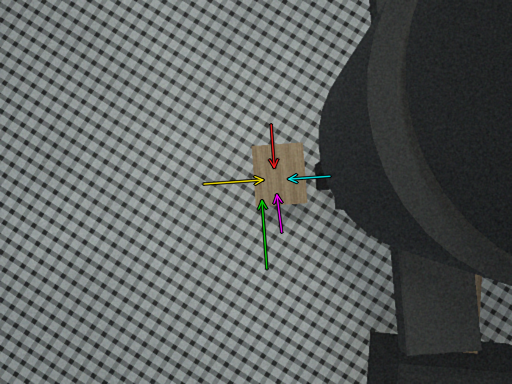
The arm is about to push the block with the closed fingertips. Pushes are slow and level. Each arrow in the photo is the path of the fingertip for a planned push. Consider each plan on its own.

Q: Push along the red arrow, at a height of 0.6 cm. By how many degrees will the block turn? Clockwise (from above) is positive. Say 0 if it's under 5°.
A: 0

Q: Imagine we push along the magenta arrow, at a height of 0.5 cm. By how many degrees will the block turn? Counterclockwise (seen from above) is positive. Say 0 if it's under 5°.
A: 0

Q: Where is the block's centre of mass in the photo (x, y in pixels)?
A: [276, 177]
